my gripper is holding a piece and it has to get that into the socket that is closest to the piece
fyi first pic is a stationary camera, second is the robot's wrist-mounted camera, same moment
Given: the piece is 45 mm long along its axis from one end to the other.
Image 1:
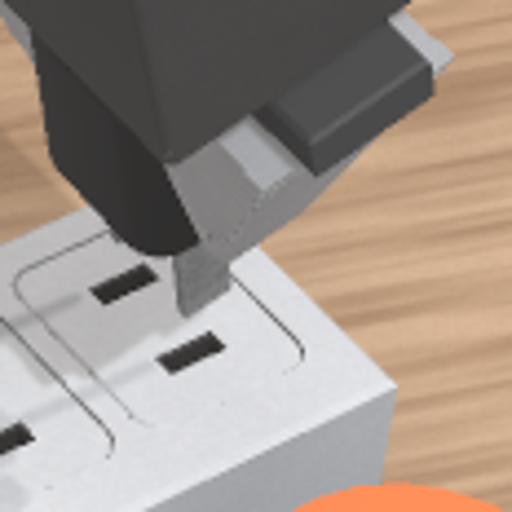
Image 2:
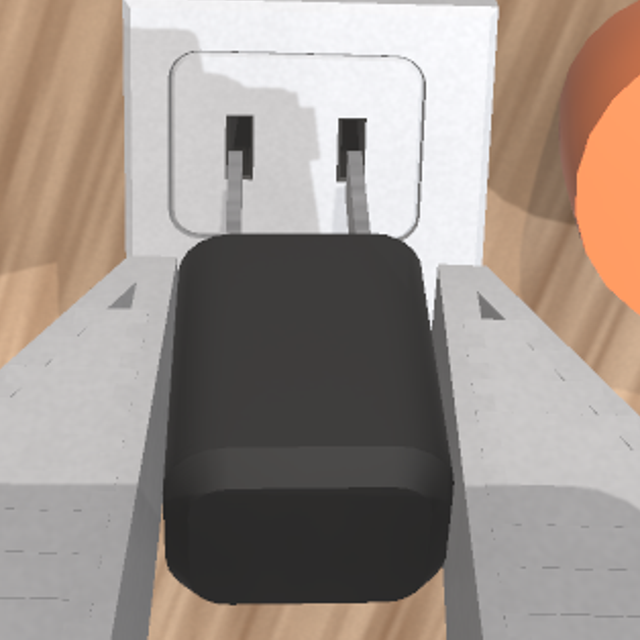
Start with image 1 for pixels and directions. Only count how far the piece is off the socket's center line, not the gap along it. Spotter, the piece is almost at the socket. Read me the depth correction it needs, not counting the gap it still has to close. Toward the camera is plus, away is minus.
+1 mm
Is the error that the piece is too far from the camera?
Yes
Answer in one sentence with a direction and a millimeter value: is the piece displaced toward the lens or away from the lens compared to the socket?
It is displaced 1 mm away from the lens.
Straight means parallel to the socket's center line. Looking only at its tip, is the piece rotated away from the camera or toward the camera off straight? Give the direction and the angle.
Away from the camera, 12°
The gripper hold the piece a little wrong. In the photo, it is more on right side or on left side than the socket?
Right side
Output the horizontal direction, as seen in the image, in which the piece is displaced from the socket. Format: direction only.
right
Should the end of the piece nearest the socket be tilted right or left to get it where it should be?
left
